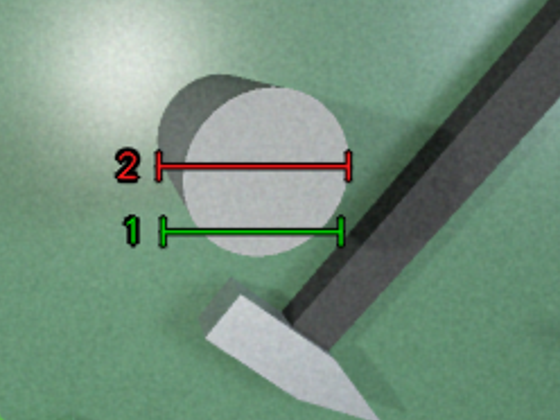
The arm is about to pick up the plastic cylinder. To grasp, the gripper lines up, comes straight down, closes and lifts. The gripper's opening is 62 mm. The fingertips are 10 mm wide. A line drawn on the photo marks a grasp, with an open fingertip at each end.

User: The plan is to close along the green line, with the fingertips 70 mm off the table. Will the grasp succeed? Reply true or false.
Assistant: false
